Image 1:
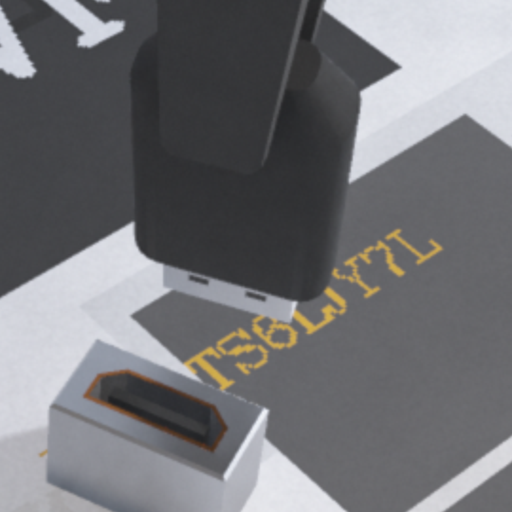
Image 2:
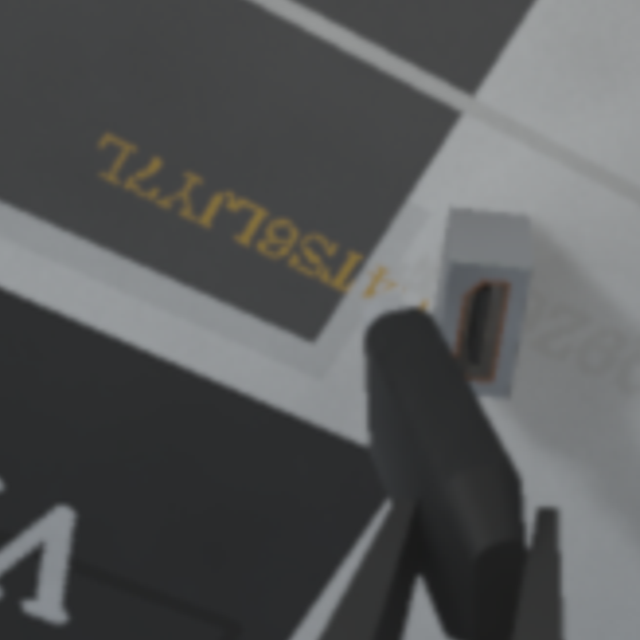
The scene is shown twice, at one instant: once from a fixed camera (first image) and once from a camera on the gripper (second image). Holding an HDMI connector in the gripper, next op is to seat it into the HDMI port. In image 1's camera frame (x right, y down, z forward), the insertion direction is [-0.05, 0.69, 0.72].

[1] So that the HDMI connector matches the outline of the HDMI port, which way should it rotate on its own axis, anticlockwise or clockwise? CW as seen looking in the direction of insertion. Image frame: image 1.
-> Clockwise

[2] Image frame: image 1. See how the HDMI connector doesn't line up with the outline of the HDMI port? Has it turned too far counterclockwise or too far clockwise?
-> counterclockwise

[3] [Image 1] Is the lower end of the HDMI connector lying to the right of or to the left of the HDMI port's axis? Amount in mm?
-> Right, 6 mm

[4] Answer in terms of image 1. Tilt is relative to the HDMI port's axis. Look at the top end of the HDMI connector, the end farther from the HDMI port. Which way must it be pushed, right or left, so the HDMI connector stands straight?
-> Right

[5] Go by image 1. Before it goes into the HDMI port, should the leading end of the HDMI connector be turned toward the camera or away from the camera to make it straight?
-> toward

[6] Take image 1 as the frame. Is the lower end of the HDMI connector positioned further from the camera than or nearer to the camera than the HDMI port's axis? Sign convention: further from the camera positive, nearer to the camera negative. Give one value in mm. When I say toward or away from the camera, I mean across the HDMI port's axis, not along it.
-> +11

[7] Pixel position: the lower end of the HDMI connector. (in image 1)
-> x=232, y=287

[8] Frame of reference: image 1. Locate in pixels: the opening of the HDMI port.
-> x=159, y=405

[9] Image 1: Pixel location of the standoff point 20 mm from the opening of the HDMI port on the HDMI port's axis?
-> x=172, y=275

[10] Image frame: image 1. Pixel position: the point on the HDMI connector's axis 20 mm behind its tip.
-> x=238, y=196

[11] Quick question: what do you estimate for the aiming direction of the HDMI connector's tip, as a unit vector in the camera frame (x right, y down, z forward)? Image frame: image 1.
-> [0.02, 0.46, 0.89]

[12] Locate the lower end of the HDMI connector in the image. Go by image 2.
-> x=382, y=343

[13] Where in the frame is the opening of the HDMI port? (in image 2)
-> x=480, y=331

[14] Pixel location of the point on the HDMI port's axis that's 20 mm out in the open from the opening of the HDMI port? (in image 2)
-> x=482, y=429

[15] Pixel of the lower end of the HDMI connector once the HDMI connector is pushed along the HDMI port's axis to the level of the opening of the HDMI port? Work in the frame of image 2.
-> x=385, y=309

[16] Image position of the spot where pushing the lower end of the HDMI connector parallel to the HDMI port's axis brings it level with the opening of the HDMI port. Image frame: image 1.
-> x=226, y=335

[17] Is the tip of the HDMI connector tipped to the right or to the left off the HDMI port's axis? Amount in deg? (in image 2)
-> Left, 17°

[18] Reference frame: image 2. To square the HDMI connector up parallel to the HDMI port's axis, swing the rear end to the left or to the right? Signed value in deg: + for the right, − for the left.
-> -17
